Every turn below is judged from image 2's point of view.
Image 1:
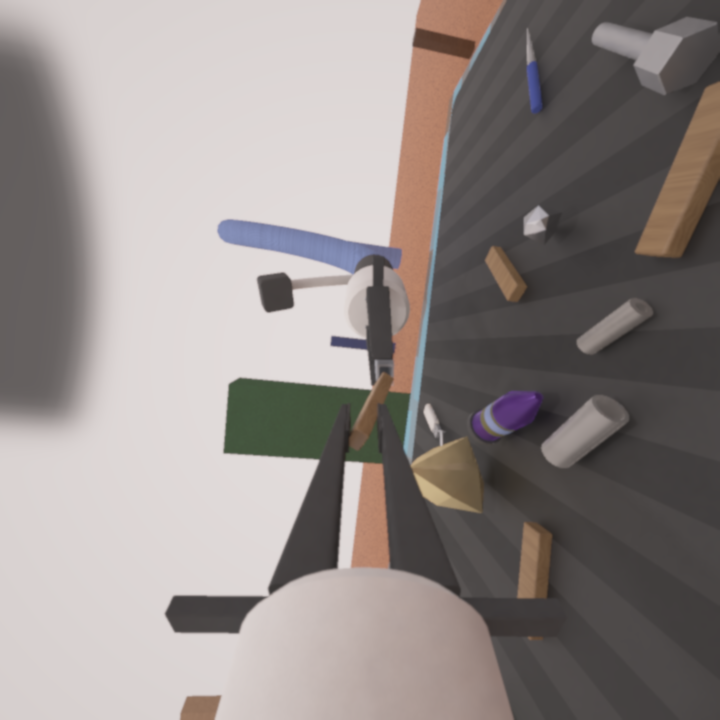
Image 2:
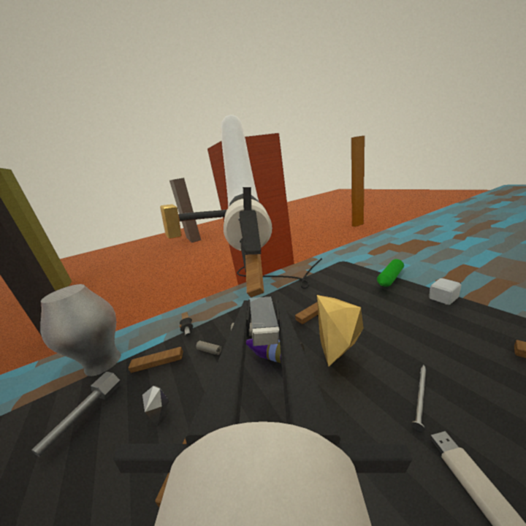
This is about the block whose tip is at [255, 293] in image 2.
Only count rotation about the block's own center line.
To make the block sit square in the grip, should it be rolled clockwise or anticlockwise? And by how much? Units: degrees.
Clockwise, 27°

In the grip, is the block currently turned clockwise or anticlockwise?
Anticlockwise
